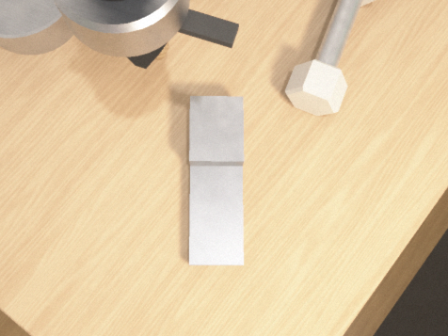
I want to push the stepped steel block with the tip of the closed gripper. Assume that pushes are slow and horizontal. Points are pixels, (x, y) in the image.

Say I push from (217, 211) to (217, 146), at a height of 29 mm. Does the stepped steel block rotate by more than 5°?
No

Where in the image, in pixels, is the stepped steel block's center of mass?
(216, 167)

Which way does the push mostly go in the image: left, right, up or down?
up
